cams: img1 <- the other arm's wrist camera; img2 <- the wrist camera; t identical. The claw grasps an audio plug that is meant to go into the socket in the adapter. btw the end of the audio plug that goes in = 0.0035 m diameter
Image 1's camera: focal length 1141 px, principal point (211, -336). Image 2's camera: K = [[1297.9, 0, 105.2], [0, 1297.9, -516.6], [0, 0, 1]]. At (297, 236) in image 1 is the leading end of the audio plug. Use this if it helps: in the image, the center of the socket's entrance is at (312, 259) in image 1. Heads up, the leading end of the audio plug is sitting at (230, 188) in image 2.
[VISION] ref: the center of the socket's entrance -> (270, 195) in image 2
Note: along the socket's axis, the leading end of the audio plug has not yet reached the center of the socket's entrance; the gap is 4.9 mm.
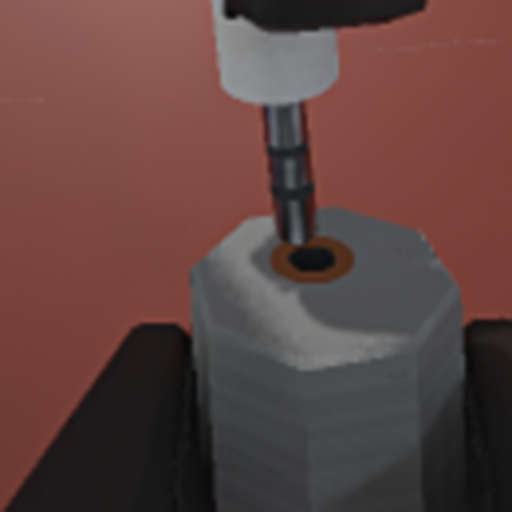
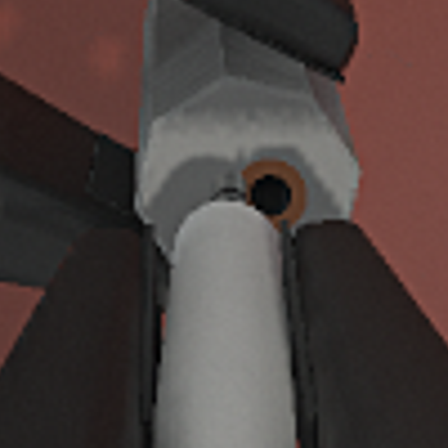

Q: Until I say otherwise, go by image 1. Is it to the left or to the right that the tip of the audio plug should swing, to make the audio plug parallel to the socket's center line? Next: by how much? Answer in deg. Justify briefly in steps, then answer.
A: Tip at (297, 236)
10 mm back along its center line: (284, 120)
If it were straight, that would be at (291, 114)
The difference has a component of 7.2 px to the left
At about 12.57 px/mm, that's 7.2 / 12.57 = 0.6 mm
Its back end leans asin(0.6 / 10) = 3° that way, so its tip points to the right
Answer: 3 deg left
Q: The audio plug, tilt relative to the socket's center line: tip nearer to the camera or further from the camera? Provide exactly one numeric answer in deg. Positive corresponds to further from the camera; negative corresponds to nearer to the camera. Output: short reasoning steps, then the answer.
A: If it were straight, the audio plug would be seen about 60° from end-on
It's seen about 55° from end-on
Its back end leans 60 - 55 = 5° nearer to the camera, so its tip points further from the camera
Answer: 5
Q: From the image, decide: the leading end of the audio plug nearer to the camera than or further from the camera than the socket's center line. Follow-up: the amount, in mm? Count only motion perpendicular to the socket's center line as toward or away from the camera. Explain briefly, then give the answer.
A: Image 1: tip at (297, 236), socket at (312, 259)
Image 2: tip at (230, 188), socket at (270, 195)
Let g be the gap along the axis, d the offset away from image 1's camera, and s the offset to the right in image 1
s ≈ -1.1 mm
In image 1 it looks 1.7 mm out along the axis: 0.86 g + 0.51 d = 1.7
In image 2 it looks -3.6 mm across the axis (right is positive): 0.83 d - 0.55 s = -3.6
Solving: g = 5.0 mm, d = -5.1 mm
Answer: 5.1 mm nearer
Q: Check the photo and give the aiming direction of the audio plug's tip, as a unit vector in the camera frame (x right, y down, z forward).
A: [0.11, 0.98, 0.14]
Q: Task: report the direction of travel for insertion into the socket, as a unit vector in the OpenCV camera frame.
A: [0.05, 1.00, 0.05]
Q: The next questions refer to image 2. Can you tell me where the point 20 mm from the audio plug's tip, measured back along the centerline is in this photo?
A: (227, 295)
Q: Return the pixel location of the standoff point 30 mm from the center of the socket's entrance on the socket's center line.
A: (301, 406)
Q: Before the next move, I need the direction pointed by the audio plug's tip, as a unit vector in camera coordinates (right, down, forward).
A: [0.11, 0.11, 0.99]
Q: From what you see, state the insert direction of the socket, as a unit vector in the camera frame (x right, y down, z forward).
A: [0.05, 0.02, 1.00]
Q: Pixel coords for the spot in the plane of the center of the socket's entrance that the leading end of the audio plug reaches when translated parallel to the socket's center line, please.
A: (228, 161)
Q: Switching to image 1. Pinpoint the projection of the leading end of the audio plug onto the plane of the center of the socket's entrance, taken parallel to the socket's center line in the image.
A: (300, 295)
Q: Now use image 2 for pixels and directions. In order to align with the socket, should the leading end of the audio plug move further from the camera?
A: Yes
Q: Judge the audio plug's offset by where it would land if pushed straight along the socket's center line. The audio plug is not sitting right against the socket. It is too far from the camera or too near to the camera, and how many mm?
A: Too near to the camera, by 3.6 mm.
